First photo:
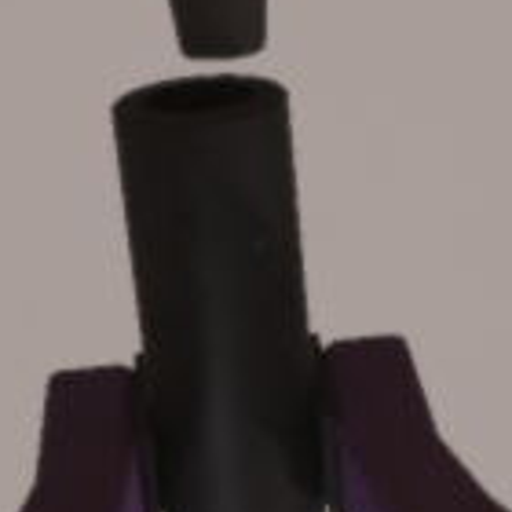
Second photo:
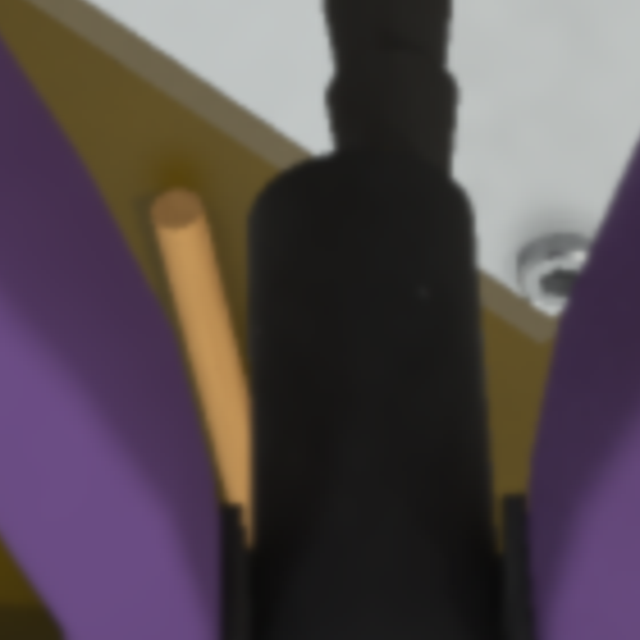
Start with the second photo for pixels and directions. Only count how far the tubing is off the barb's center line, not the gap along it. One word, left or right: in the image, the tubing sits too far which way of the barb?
left
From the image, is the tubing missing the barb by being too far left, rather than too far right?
Yes
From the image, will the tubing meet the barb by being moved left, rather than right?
No
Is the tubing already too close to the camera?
Yes
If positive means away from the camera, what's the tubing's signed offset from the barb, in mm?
-1.1 mm
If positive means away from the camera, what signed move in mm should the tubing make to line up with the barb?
+1.1 mm
